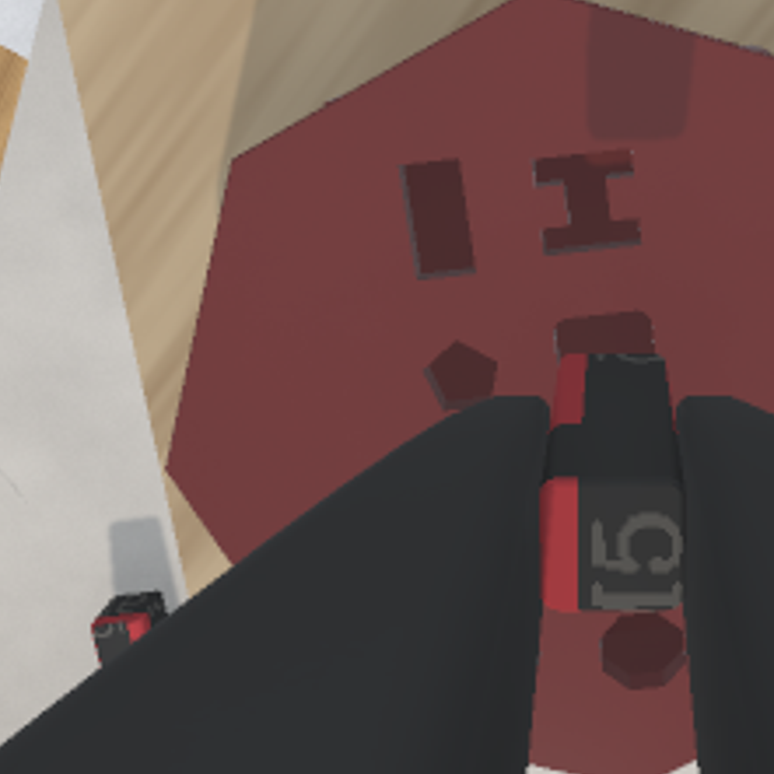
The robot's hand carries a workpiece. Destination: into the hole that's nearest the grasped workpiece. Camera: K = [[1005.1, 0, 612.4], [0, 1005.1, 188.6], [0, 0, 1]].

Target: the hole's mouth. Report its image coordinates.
(606, 361)

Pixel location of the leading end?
(612, 403)

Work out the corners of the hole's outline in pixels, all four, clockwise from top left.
(551, 320), (650, 308), (661, 401), (564, 413)

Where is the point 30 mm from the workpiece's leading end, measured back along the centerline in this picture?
(612, 520)

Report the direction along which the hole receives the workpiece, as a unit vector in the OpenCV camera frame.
[-0.01, -0.19, 0.98]

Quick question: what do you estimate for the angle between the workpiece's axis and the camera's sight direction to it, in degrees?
23°

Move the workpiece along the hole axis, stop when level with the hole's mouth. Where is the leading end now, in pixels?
(611, 347)

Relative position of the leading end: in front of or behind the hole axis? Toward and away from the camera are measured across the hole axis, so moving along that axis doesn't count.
in front

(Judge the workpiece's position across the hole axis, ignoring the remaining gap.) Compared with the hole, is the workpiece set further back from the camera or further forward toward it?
Further forward

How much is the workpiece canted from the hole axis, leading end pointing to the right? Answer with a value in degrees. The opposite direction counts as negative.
1

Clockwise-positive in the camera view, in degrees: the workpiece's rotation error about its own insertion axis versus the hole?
7°

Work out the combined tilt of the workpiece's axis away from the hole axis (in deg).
1°
